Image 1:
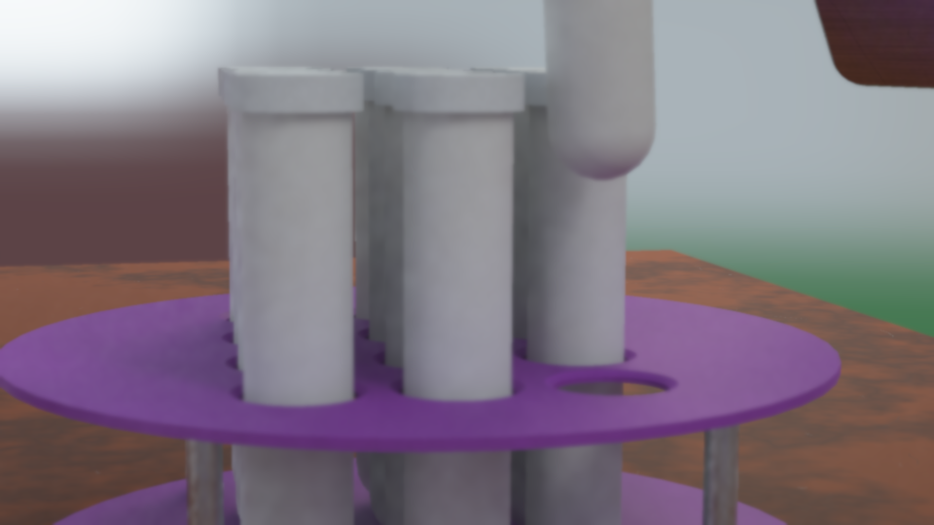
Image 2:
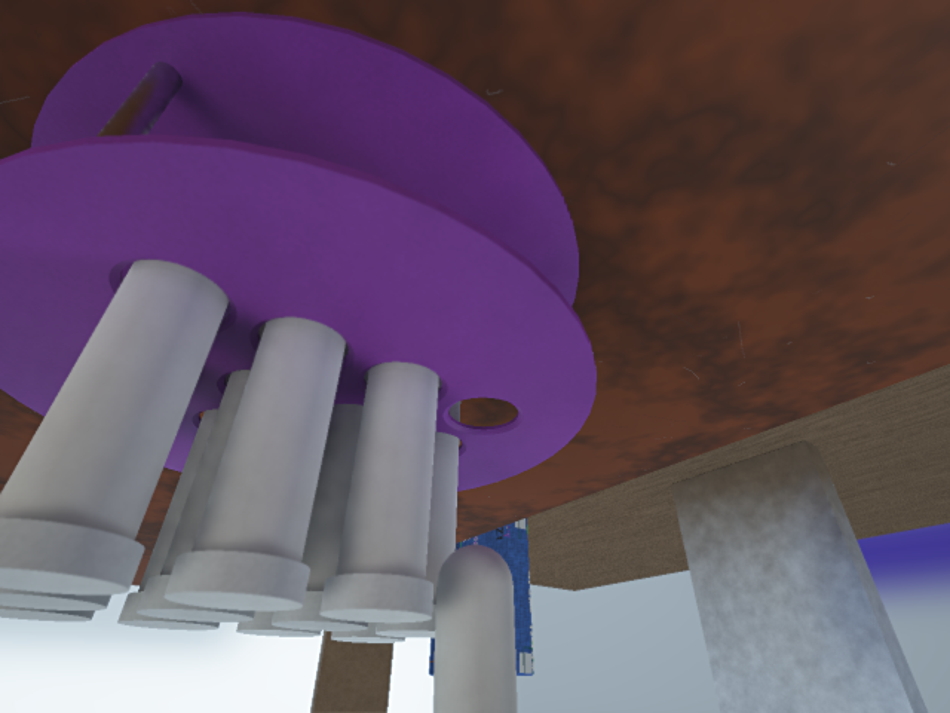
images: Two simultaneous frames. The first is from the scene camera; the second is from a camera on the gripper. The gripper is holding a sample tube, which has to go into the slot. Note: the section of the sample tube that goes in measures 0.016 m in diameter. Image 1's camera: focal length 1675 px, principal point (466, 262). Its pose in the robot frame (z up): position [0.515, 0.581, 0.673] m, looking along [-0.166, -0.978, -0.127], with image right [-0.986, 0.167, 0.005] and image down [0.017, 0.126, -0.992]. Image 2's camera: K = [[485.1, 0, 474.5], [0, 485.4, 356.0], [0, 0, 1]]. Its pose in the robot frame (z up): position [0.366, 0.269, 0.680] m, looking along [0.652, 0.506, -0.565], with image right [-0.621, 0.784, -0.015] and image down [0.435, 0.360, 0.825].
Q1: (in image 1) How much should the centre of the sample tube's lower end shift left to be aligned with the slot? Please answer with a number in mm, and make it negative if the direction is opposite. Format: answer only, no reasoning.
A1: -1.6
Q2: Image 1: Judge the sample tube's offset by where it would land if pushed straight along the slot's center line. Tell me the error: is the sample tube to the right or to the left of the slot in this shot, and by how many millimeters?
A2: To the left, 1.6 millimeters
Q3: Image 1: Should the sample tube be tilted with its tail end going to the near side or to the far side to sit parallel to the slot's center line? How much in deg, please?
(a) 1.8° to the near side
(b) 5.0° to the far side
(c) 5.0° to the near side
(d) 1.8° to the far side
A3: b
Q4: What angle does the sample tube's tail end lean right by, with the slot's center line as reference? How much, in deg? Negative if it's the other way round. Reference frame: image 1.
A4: -2.7
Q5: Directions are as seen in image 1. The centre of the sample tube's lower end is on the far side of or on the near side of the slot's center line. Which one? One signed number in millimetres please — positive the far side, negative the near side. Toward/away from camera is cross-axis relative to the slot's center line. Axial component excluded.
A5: 0.7
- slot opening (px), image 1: (611, 382)
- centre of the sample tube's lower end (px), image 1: (603, 178)
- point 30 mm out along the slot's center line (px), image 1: (614, 185)
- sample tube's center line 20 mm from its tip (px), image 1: (599, 44)
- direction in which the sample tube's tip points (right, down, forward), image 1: [0.05, 0.98, 0.21]
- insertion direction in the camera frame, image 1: [0.00, 0.99, 0.13]
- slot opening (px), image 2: (483, 417)
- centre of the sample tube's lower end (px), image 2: (475, 545)
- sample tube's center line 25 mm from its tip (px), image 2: (475, 683)
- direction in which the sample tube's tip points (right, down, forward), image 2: [0.00, -0.88, 0.48]
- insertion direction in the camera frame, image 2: [0.01, -0.83, 0.56]
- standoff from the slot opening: 30.9 mm
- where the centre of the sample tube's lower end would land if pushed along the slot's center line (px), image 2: (476, 418)
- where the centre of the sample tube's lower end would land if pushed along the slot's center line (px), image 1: (600, 380)
